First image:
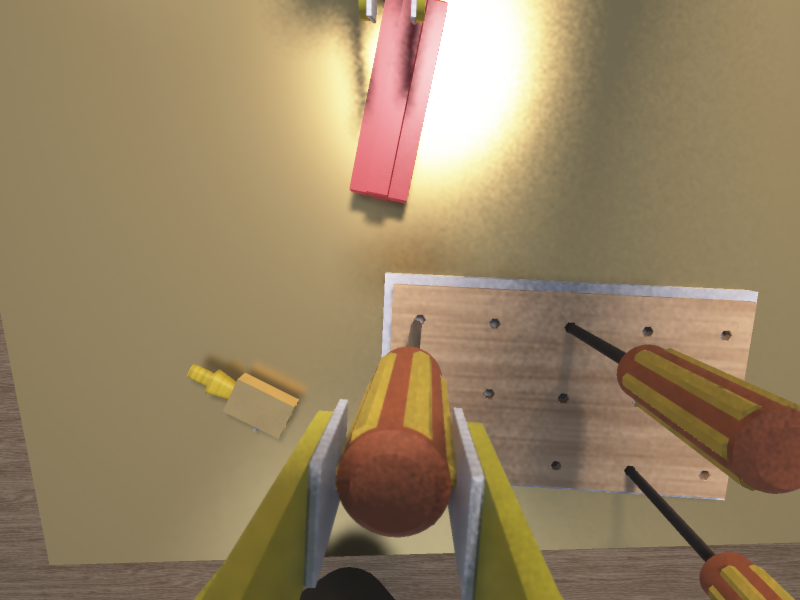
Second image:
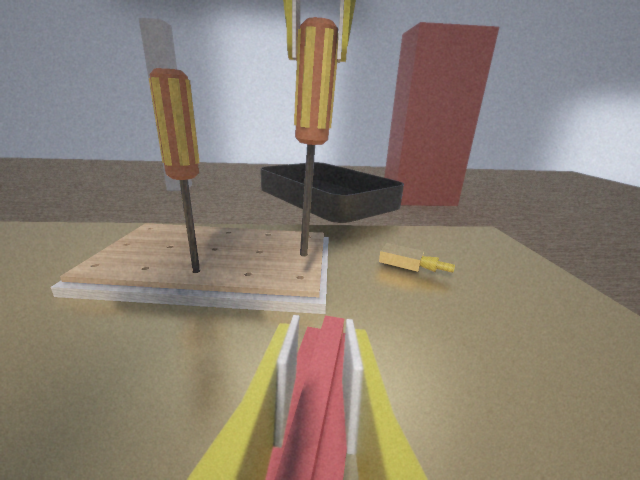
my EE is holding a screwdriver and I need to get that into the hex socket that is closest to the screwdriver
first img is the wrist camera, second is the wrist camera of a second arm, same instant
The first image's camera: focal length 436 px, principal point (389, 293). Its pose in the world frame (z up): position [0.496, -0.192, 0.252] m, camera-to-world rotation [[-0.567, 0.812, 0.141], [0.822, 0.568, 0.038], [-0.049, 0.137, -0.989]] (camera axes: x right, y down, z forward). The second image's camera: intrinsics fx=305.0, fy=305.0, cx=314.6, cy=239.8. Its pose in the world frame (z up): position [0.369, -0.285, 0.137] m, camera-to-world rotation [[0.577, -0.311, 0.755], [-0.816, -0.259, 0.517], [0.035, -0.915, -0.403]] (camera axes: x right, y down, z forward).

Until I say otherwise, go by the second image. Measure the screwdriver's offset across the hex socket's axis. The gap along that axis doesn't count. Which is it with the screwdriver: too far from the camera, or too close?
Too close to the camera, 1.5 mm.

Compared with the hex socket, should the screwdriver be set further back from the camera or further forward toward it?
Further back

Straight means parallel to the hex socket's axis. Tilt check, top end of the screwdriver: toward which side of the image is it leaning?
Right

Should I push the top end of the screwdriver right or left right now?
Left

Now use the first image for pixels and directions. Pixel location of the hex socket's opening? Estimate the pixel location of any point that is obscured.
(420, 319)

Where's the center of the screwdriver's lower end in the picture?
(416, 324)

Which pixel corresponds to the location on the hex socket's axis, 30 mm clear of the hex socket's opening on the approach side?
(421, 332)

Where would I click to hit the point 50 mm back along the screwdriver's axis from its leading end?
(412, 351)

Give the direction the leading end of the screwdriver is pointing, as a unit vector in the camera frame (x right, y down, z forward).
[0.09, -0.14, 0.99]

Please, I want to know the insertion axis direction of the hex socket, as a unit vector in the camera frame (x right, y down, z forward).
[0.05, -0.14, 0.99]

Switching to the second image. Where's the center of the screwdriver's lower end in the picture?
(303, 255)

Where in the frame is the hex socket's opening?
(300, 277)

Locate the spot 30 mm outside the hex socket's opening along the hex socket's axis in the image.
(300, 241)

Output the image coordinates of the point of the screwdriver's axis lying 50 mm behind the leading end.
(308, 189)

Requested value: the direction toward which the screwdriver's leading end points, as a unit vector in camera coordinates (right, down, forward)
[-0.08, 0.91, 0.40]

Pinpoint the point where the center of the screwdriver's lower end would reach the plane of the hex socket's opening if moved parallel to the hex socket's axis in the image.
(303, 278)

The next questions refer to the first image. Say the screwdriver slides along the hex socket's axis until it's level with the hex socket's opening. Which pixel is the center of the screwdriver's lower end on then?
(416, 317)
